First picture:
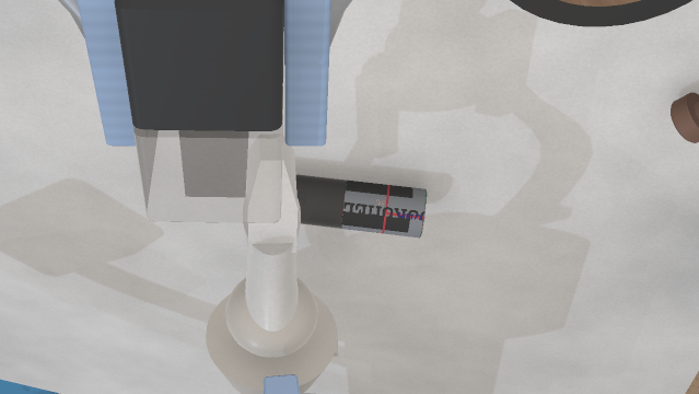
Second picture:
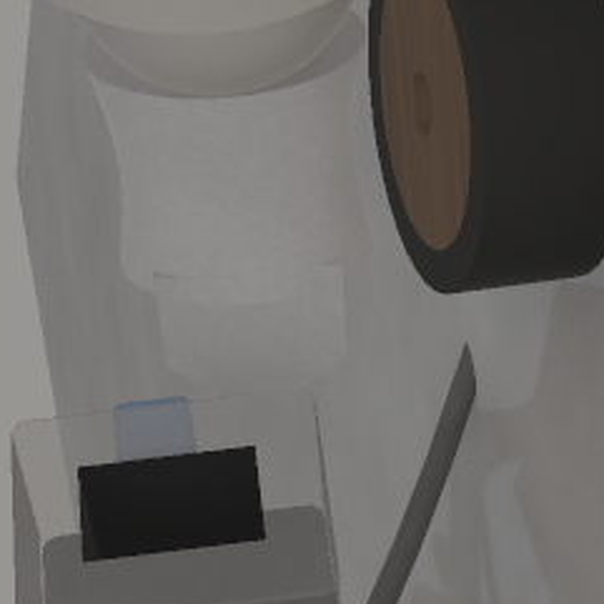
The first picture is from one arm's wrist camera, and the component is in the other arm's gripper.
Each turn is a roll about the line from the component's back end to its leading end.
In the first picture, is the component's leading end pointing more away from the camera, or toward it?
Toward
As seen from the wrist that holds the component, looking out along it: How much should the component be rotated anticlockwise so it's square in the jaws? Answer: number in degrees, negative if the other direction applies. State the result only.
-4.1
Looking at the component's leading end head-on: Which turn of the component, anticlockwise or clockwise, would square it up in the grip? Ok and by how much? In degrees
Anticlockwise, 4.1°
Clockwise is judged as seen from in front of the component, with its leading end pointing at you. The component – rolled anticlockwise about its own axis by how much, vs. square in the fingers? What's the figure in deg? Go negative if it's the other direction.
-4.1
